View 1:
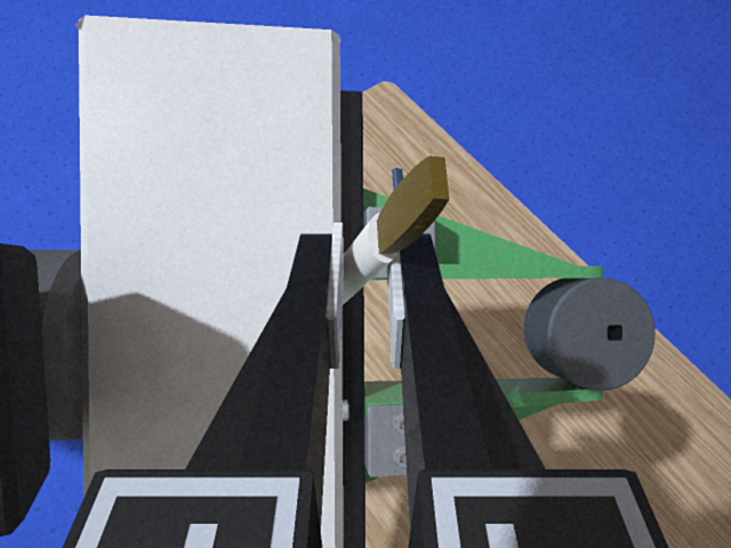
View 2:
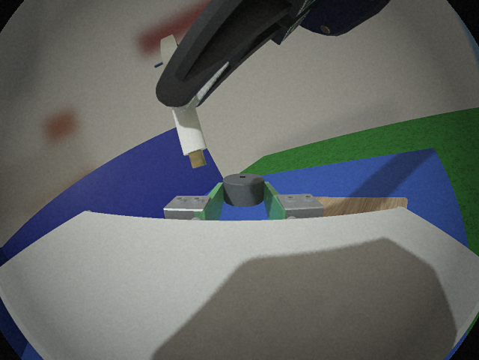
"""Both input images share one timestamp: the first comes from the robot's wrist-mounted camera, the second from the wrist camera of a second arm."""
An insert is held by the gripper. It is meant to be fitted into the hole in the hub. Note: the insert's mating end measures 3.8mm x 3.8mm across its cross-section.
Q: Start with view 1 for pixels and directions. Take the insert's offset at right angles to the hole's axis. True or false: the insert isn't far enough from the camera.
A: True
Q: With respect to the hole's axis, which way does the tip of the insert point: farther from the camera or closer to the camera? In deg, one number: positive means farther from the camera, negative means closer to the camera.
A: -7
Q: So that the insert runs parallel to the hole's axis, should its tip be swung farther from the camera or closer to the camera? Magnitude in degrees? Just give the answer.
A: 7 degrees farther
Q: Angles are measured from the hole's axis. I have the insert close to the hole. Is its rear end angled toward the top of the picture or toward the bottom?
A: Top
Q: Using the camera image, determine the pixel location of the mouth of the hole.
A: [615, 332]
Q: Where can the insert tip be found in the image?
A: [332, 292]
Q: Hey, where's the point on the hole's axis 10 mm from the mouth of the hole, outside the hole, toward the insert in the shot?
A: [639, 337]
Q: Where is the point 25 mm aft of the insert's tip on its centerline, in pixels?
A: [367, 255]
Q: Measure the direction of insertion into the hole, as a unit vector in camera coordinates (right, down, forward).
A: [-0.09, -0.01, 1.00]
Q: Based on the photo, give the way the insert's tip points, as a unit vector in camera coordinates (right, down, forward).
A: [-0.28, 0.27, 0.92]
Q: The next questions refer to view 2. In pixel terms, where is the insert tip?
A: [199, 166]
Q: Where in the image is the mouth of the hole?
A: [242, 176]
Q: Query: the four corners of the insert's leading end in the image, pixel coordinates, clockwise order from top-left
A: [192, 168], [204, 164], [207, 164], [195, 168]
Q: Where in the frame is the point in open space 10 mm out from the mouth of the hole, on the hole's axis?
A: [242, 163]
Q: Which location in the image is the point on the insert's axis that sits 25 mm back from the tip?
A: [179, 92]
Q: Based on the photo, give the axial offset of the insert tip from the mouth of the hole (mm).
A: 23.9
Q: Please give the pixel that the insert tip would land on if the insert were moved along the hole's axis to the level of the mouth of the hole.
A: [206, 235]
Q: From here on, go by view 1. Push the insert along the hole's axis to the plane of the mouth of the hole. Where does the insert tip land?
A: [329, 288]
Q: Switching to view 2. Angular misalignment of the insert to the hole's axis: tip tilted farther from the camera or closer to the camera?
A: Closer
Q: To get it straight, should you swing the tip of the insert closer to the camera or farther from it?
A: farther
